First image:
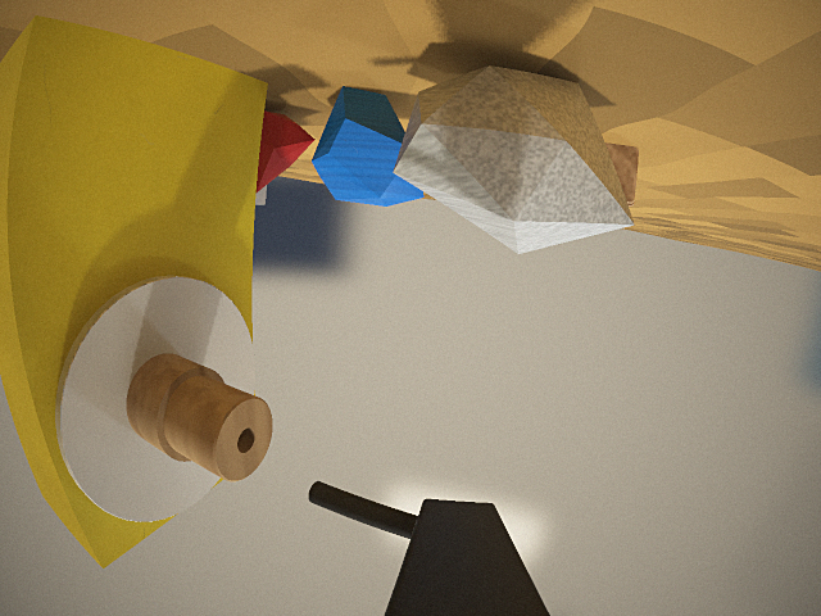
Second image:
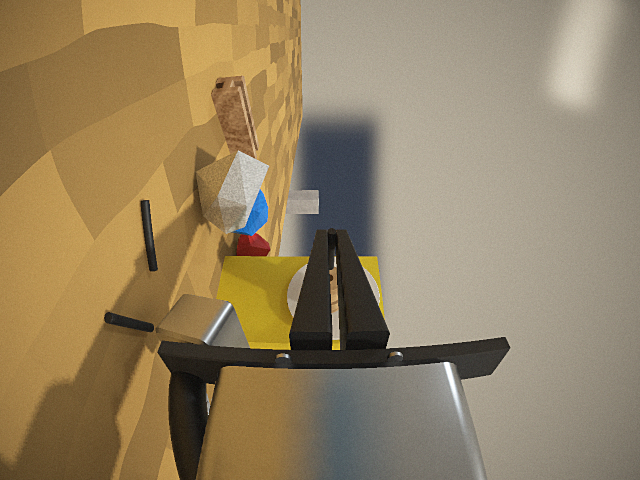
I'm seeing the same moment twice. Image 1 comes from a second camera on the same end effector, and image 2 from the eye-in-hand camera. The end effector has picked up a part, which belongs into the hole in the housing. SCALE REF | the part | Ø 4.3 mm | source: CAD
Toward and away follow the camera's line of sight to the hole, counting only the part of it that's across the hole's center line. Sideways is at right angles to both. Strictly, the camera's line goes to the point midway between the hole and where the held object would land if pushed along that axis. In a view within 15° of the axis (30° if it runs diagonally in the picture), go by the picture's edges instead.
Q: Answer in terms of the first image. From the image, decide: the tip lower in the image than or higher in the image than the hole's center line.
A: Lower
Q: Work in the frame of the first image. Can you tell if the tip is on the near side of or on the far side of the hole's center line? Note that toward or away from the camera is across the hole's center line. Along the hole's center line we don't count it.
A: Near side
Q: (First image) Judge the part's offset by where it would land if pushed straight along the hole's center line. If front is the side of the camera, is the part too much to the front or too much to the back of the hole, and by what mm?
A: Too much to the front, 4 mm.
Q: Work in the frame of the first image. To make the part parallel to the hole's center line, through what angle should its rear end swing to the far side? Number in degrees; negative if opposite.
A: 0
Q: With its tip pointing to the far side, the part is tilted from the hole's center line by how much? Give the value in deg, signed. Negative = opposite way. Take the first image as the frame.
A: 0
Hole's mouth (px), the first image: (246, 440)
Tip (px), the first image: (313, 491)
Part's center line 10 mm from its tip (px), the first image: (363, 510)
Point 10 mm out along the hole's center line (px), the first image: (283, 457)
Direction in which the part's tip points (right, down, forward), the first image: [-0.94, -0.18, 0.30]
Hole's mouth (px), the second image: (328, 277)
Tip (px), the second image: (330, 267)
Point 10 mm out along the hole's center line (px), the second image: (329, 269)
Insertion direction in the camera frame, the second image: [0.00, 0.62, 0.78]
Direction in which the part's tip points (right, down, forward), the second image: [0.00, 0.62, 0.78]
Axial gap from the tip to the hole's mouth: 20 mm
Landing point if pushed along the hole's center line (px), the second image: (329, 284)
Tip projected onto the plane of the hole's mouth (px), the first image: (230, 452)
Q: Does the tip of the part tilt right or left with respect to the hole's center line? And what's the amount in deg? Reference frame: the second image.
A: 0°
